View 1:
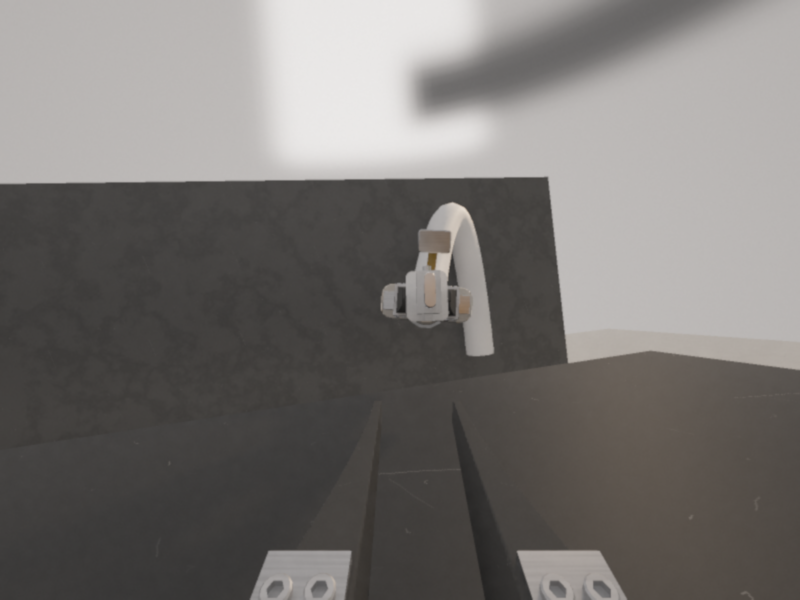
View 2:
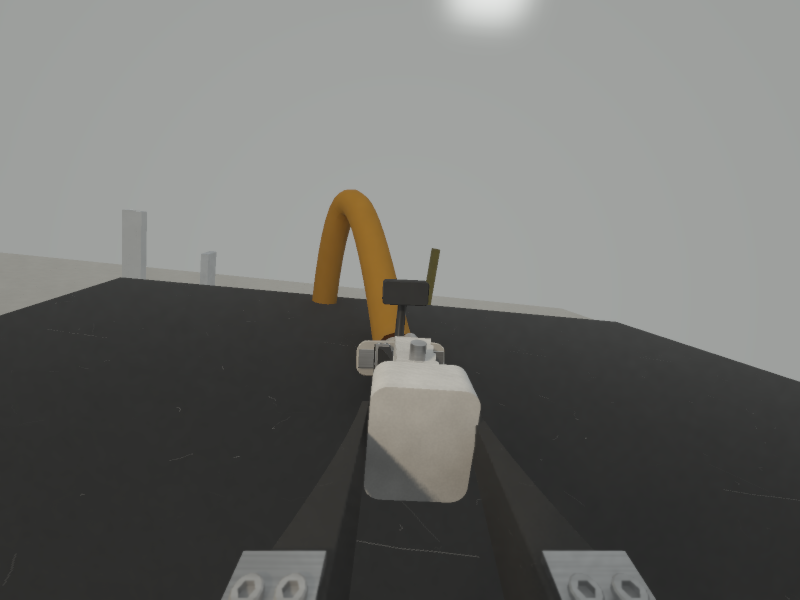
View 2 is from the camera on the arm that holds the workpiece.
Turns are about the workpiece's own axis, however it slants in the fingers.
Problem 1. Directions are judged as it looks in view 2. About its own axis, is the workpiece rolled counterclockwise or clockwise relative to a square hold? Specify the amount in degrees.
Clockwise, 5 deg
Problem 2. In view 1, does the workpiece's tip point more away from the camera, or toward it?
Toward
